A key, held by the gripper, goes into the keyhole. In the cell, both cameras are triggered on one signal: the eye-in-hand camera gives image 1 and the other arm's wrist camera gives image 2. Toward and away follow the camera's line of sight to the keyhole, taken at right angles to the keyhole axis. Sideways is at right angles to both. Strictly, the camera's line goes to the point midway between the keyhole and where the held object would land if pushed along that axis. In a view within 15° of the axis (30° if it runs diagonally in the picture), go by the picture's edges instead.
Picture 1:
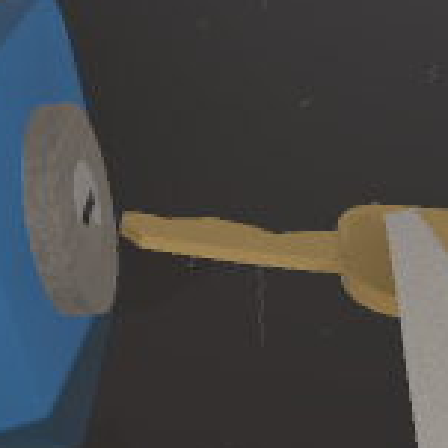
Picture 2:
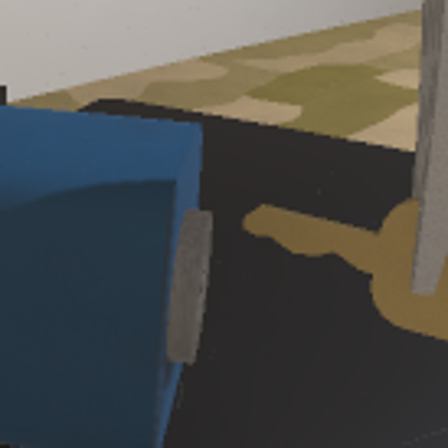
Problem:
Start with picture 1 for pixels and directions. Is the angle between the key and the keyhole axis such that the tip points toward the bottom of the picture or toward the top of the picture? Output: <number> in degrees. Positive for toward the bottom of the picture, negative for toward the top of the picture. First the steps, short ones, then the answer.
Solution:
Tip at (121, 222)
30 mm back along its center line: (354, 253)
If it were straight, that would be at (356, 185)
The difference has a component of 68.5 px toward the bottom of the picture
At about 7.6 px/mm, that's 68.5 / 7.6 = 9.0 mm
Its back end leans asin(9.0 / 30) = 17° that way, so its tip points toward the top of the picture
Answer: -17
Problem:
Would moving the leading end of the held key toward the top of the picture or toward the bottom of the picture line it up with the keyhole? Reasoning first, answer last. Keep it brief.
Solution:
Tip at (121, 222), keyhole at (88, 207)
Gap along the axis ≈ 7.5 mm
Pushed straight in, it lands at (64, 229)
Its miss has a component of 18.6 px toward the bottom of the picture
Scale that way ≈ 7.16 px/mm
Offset = 18.6 / 7.16 = 2.6 mm
Answer: up
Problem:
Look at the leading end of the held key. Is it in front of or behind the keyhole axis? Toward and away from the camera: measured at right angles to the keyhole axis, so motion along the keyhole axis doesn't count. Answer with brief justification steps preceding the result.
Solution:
Picture 1: tip at (121, 222), keyhole at (88, 207)
Picture 2: tip at (245, 221), keyhole at (201, 287)
Let g be the gap along the axis, d the offset away from picture 1's camera, and s the offset downward in picture 1
s ≈ 2.6 mm
In picture 1 it looks 3.8 mm out along the axis: 0.97 g + 0.24 d = 3.8
In picture 2 it looks -14.4 mm across the axis (down is positive): 1.0 d + 0.02 s = -14.4
Solving: g = 7.5 mm, d = -14.5 mm
Answer: in front
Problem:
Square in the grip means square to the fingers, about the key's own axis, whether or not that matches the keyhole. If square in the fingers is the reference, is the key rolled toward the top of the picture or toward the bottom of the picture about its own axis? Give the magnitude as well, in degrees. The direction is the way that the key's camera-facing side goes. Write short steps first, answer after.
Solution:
Across its tip, its midline runs from (120, 228) to (122, 216)
Square in the fingers, that would run from (120, 228) to (122, 216)
So it's rolled about 0°
Answer: 0 degrees
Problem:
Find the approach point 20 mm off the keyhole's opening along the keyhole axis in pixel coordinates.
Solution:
(226, 188)
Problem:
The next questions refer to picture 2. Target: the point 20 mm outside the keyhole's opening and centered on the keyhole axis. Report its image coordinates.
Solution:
(298, 298)
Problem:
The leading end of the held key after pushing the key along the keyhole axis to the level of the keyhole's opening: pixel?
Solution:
(209, 217)
